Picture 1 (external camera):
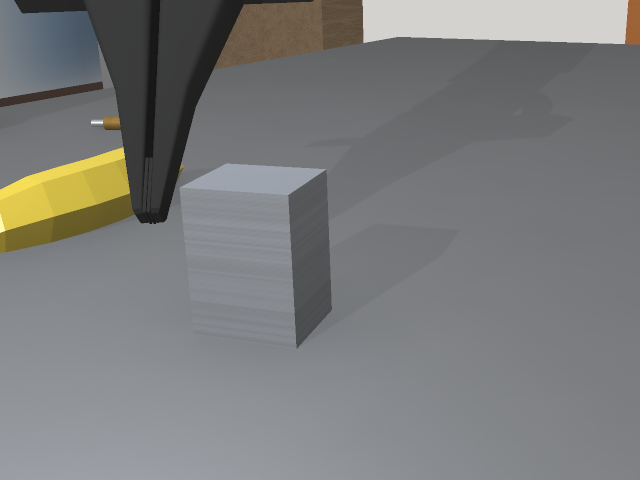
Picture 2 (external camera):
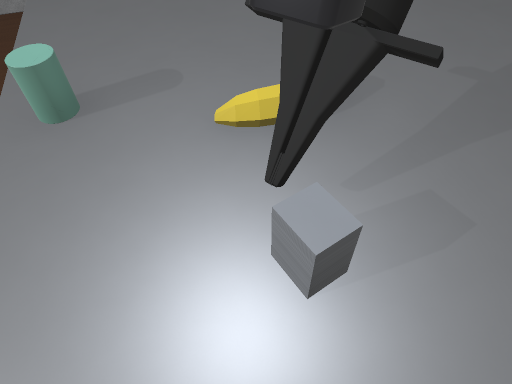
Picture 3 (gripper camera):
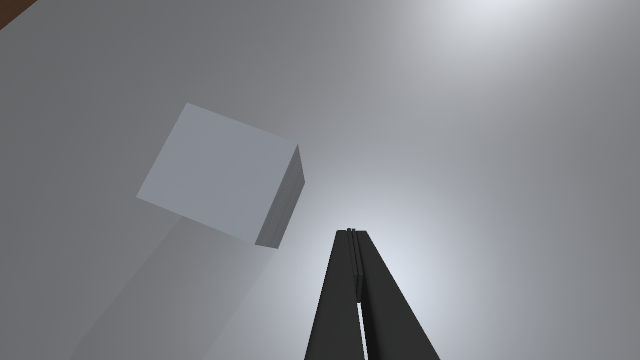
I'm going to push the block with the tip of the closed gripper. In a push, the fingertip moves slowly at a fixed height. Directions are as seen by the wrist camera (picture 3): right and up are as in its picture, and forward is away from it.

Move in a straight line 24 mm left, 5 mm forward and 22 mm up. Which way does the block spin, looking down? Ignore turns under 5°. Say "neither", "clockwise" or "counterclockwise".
counterclockwise
